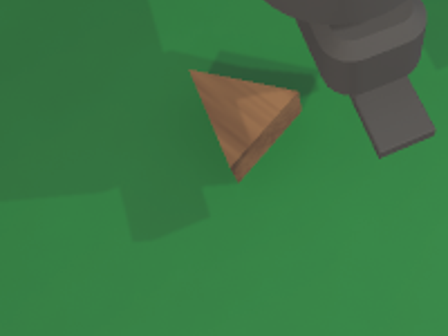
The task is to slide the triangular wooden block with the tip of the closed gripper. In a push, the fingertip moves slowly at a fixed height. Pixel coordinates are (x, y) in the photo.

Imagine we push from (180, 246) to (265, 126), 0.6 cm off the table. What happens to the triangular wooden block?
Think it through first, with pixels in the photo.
In the photo, it goes mostly up.
The center of mass is at (242, 117).
The push's line passes right of the center of mass.
Pushing up, right of the center of mass, turns it counterclockwise.
Answer: It slides, and turns counterclockwise by about 65° (seen from above).
